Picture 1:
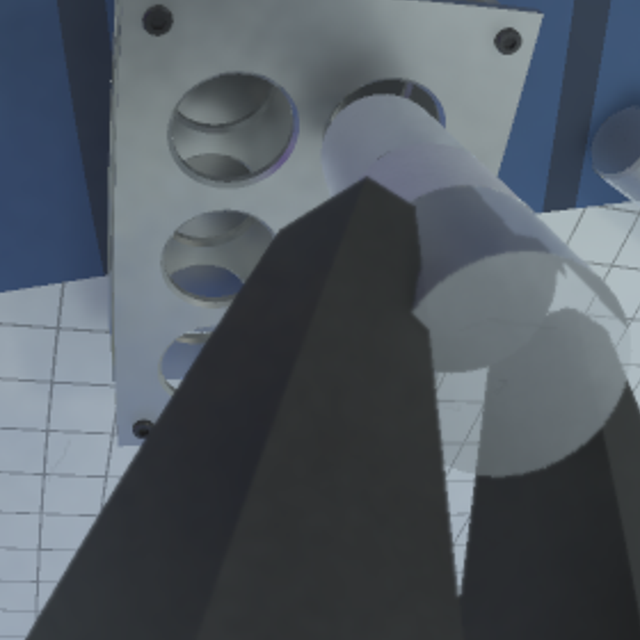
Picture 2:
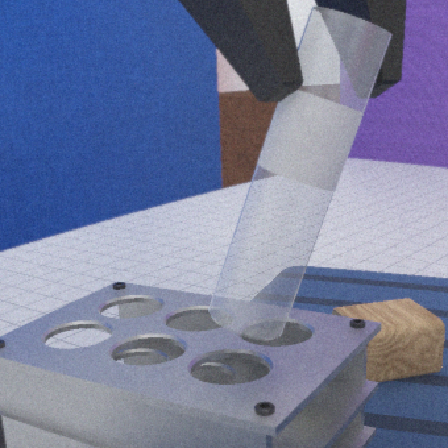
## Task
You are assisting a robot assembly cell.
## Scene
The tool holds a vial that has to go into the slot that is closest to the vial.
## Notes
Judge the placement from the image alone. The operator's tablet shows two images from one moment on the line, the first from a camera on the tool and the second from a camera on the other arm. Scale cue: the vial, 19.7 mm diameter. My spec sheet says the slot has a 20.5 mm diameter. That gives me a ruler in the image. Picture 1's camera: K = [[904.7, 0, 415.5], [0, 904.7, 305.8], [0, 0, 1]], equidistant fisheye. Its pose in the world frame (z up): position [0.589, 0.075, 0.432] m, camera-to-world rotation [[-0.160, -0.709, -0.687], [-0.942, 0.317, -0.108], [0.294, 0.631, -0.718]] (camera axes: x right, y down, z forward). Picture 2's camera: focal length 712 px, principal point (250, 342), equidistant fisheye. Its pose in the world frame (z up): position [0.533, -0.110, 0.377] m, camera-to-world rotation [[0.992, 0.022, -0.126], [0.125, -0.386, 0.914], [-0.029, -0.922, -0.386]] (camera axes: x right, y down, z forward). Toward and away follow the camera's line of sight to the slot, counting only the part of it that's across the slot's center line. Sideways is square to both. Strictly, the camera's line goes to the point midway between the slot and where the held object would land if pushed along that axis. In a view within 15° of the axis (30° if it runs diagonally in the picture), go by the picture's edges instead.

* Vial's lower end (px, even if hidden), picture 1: (381, 153)
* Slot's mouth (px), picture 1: (385, 135)
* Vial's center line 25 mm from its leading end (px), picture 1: (406, 193)
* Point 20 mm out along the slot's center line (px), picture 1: (419, 197)
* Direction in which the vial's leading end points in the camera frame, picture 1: [-0.17, -0.37, 0.91]
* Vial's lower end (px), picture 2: (244, 324)
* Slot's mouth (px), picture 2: (230, 365)
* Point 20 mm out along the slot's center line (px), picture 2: (227, 291)
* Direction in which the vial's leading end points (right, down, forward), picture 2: [-0.32, 0.88, 0.35]
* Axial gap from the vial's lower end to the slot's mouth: 10 mm
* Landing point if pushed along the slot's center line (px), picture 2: (245, 361)
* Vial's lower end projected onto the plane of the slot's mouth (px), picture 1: (365, 123)
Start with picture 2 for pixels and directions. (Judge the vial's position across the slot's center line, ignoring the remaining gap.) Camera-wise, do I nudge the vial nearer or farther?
nearer
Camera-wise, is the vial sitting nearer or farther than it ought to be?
farther
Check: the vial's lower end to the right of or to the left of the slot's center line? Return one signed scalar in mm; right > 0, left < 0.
4
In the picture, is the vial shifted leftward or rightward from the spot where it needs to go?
It's shifted rightward.
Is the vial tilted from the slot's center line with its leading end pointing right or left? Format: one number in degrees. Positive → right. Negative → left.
-20
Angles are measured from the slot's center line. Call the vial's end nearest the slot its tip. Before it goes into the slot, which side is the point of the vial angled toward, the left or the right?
It's angled toward the left.
